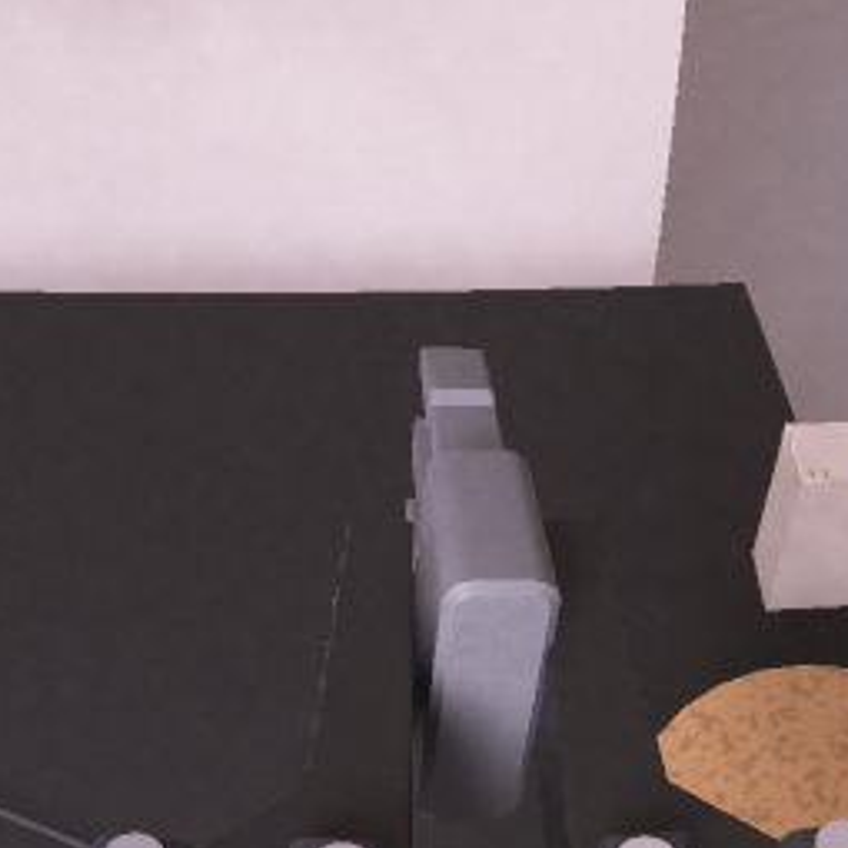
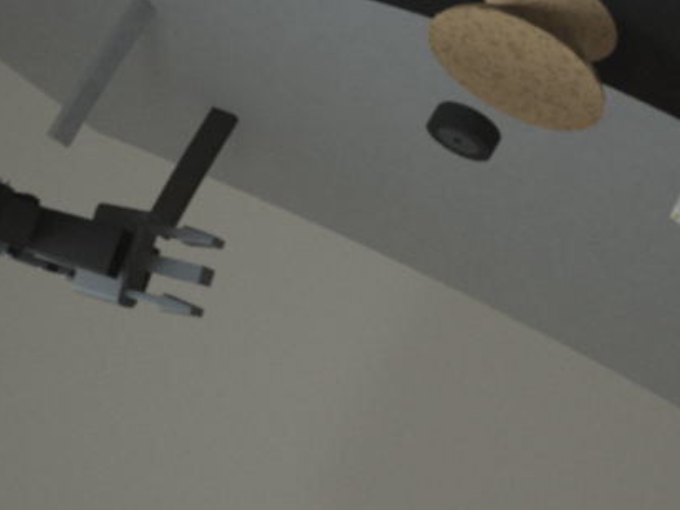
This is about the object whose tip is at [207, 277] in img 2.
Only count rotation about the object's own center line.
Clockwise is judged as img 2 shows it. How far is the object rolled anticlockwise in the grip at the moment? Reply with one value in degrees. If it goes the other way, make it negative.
+4
